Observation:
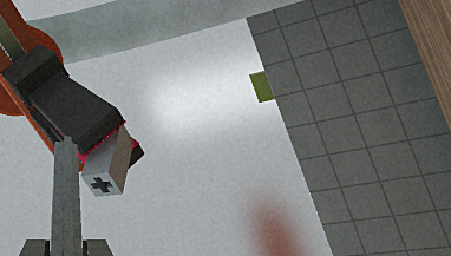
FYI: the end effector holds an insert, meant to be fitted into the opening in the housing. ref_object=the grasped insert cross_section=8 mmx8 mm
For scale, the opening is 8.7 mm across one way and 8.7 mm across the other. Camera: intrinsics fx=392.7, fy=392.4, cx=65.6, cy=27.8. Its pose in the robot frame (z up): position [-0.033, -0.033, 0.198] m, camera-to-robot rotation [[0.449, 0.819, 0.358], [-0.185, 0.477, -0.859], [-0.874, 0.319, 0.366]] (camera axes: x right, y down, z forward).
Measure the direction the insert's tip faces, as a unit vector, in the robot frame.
[0.10, -0.96, 0.26]

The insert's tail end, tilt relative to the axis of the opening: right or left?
right

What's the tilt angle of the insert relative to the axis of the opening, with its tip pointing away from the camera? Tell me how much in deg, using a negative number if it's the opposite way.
+19

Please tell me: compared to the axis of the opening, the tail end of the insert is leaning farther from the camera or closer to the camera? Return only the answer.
closer

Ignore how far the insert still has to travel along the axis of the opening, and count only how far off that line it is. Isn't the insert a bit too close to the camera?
Yes

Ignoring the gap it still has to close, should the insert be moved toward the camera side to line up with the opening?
No

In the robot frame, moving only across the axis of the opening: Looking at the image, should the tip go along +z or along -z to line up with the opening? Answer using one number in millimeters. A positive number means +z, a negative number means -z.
-3.0

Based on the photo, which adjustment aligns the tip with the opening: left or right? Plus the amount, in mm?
right, 17.0 mm

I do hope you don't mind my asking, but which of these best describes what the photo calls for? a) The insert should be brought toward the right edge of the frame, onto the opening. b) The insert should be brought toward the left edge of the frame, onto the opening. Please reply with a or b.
a

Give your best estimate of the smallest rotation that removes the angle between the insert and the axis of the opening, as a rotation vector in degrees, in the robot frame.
[22, 1, -6]

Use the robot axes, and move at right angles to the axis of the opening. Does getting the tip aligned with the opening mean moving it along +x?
yes

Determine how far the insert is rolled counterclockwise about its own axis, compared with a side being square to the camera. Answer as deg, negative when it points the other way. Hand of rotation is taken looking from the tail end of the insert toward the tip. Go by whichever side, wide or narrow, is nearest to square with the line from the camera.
-9

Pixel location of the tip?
(66, 145)

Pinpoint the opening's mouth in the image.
(101, 185)

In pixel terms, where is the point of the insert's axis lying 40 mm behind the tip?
(66, 232)

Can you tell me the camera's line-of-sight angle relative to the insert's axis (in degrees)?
34°

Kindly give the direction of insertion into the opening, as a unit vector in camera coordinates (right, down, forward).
[0.30, -0.52, 0.80]

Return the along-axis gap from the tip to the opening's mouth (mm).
1.6 mm

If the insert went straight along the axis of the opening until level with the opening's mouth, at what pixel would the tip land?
(67, 142)
